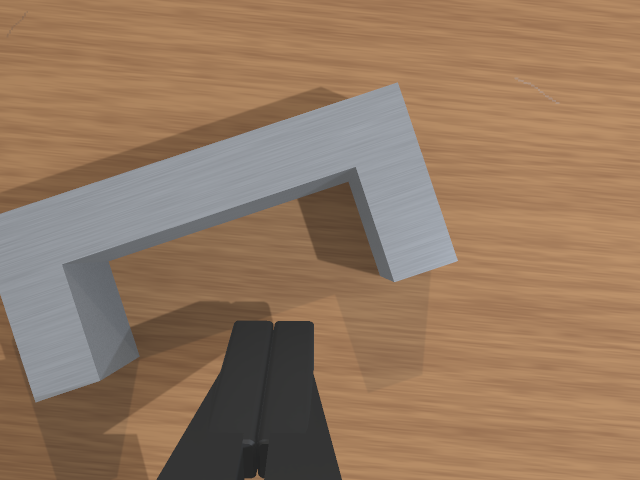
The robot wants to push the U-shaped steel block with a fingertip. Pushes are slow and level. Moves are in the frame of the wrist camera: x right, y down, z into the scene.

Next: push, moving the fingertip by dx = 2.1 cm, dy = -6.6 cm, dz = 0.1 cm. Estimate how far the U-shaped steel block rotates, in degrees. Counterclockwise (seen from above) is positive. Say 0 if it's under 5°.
28
